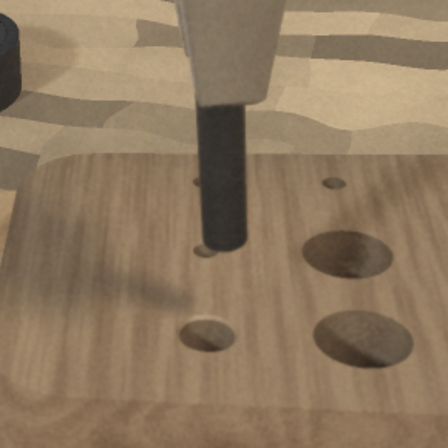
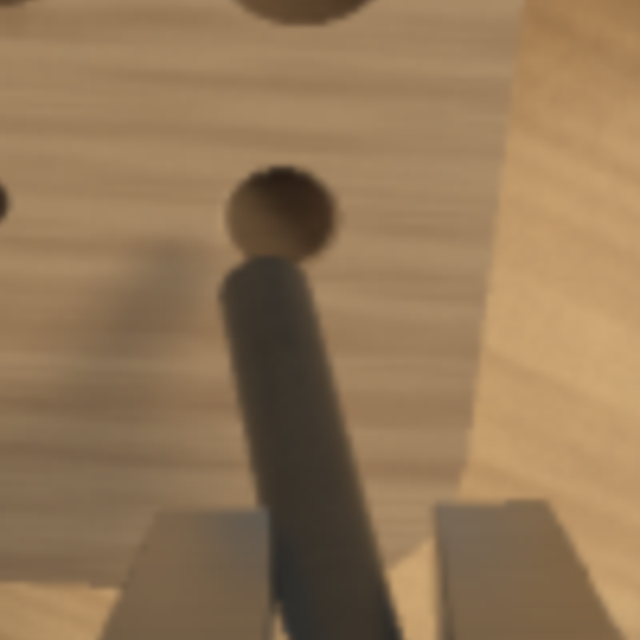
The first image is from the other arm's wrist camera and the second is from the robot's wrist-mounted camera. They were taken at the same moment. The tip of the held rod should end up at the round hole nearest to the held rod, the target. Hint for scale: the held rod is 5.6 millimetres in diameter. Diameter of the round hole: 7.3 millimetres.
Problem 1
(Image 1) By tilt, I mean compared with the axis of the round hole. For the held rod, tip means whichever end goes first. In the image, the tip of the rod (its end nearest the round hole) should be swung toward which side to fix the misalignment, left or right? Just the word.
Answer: left
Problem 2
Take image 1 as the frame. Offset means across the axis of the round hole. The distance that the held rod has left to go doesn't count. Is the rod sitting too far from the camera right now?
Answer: Yes
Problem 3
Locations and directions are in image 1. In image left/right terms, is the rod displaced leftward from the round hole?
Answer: No
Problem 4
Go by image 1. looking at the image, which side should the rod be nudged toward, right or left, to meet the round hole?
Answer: left
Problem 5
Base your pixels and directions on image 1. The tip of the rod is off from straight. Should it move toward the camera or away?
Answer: toward
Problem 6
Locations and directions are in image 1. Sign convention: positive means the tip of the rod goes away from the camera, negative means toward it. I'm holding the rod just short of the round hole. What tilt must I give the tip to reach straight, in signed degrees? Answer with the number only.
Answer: -6
